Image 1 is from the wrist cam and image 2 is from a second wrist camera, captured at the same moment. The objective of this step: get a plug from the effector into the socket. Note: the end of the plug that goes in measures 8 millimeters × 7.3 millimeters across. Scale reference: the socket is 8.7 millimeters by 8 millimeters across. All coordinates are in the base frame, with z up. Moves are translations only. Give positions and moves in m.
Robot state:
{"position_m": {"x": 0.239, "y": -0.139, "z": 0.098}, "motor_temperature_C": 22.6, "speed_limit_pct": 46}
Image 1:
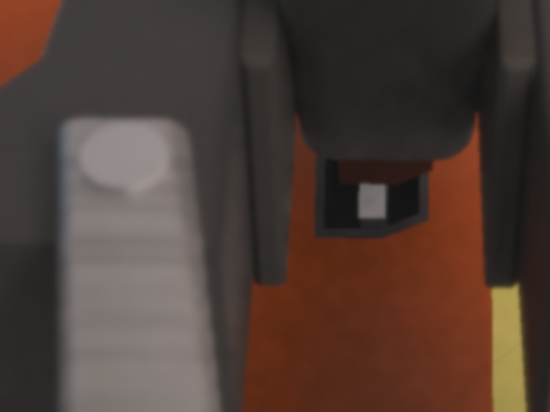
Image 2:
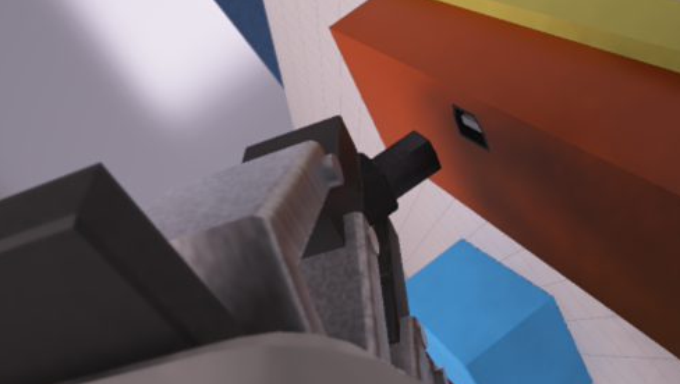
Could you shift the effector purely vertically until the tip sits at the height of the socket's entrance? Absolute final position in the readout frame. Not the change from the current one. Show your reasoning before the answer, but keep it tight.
Now at {"x": 0.239, "y": -0.139, "z": 0.098}
Move by {"x": 0.000, "y": 0.000, "z": -0.010}
x: 0.239 + 0.000 = 0.239
y: -0.139 + 0.000 = -0.139
z: 0.098 - 0.010 = 0.088
=> {"x": 0.239, "y": -0.139, "z": 0.088}

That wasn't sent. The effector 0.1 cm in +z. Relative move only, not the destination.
{"x": 0.000, "y": 0.000, "z": 0.001}
